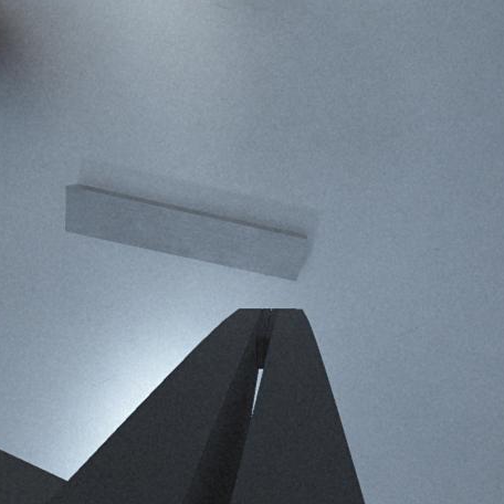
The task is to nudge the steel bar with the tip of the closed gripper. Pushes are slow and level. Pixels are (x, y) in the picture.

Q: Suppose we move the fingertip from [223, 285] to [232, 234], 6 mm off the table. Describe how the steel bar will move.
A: It slides, and turns counterclockwise by about 20° (seen from above).
